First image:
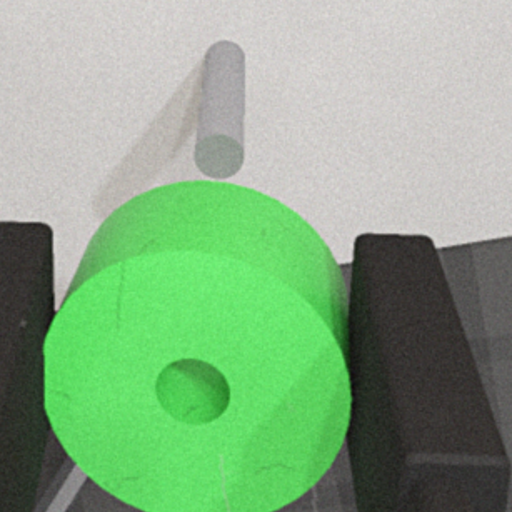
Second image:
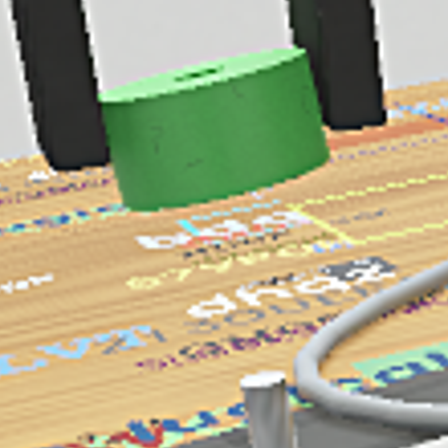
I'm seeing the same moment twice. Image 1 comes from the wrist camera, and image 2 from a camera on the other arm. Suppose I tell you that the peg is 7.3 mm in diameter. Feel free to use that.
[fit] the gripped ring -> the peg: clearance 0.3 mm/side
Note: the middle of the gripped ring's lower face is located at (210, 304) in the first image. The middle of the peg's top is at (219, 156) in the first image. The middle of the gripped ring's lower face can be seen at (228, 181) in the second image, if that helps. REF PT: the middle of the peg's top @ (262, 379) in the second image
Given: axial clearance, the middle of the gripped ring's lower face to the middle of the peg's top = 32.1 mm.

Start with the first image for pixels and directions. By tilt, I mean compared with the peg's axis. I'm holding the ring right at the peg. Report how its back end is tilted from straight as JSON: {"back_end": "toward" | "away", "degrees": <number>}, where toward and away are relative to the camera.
{"back_end": "toward", "degrees": 2.2}

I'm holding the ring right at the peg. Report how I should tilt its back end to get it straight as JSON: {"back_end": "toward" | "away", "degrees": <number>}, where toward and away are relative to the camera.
{"back_end": "away", "degrees": 2.2}

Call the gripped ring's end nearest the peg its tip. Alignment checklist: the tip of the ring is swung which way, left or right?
right

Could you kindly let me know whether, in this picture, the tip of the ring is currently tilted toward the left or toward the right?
The tip is tilted toward the right.

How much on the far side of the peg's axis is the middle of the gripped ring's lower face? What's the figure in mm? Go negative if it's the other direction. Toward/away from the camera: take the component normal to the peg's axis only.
2.9

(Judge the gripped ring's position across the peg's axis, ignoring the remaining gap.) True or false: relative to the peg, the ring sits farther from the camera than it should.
True
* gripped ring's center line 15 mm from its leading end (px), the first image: (194, 384)
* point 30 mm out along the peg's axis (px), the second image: (227, 192)
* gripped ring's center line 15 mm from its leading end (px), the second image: (200, 82)
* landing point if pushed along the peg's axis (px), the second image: (265, 383)
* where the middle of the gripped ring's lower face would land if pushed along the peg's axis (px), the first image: (218, 174)
